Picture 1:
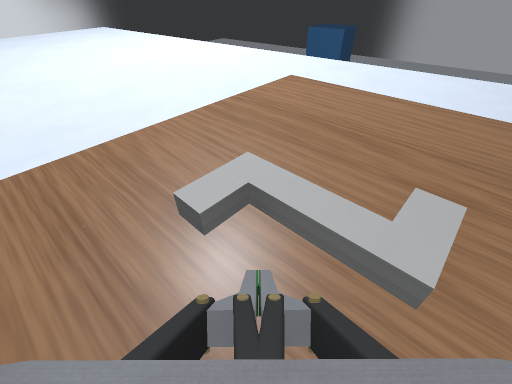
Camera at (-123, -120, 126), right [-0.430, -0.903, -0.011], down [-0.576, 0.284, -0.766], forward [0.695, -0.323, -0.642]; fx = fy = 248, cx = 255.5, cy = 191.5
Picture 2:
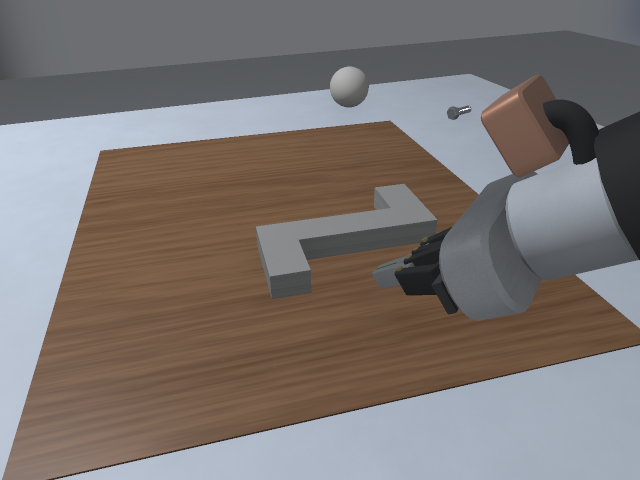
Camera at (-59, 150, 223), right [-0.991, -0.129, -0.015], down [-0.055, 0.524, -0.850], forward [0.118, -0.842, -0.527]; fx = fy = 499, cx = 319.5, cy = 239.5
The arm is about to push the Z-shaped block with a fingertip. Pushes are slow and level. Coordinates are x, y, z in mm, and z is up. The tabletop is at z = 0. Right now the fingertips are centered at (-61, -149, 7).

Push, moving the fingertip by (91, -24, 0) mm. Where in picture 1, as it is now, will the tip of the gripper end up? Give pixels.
(235, 176)

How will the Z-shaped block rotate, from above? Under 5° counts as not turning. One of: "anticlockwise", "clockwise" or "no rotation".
clockwise

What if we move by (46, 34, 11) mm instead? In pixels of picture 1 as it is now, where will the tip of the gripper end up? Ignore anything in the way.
(170, 230)

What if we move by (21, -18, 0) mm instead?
(270, 242)

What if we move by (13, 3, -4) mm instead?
(244, 269)
